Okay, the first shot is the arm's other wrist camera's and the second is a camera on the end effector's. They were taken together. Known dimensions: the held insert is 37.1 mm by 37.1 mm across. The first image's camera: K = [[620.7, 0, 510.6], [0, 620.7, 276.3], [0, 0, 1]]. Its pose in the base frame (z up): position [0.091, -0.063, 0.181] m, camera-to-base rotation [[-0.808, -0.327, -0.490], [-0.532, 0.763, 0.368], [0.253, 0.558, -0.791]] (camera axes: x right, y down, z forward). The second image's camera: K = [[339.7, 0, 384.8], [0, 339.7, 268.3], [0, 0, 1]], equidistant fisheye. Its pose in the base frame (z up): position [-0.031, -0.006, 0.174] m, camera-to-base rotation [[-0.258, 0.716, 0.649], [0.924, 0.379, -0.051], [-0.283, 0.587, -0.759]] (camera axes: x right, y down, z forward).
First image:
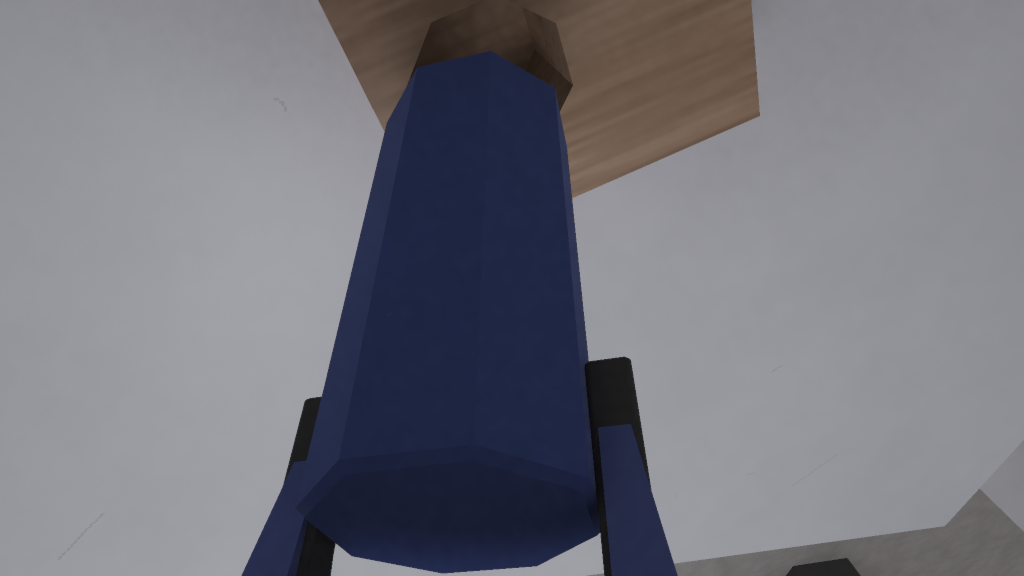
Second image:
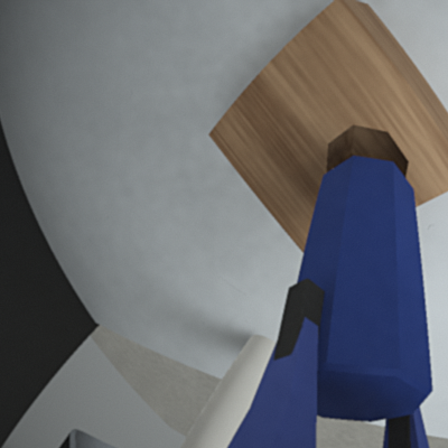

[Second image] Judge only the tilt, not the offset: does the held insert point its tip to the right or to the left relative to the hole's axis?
Left
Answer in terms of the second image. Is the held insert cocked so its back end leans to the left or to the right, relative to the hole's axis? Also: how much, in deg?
16 degrees right
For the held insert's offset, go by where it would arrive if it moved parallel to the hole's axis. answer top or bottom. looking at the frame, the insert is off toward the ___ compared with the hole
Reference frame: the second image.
bottom
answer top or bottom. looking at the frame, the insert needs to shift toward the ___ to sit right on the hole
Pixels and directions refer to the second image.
top
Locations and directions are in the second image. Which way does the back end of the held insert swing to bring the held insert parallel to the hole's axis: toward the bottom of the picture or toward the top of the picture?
Up
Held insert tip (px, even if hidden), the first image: (478, 132)
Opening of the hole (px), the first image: (492, 86)
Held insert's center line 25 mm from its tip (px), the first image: (474, 206)
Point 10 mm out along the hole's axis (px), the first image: (502, 100)
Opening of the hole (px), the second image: (365, 167)
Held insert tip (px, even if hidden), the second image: (366, 195)
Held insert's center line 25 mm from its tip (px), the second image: (363, 234)
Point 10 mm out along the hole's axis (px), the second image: (357, 175)
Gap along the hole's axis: 17 mm
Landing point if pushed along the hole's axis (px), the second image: (378, 180)
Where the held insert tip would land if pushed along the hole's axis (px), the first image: (463, 106)
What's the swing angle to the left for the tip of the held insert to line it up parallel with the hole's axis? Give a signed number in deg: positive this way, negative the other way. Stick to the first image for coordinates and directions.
+14
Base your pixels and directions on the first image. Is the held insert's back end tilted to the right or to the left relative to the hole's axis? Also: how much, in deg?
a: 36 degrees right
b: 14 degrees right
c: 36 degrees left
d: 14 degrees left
d
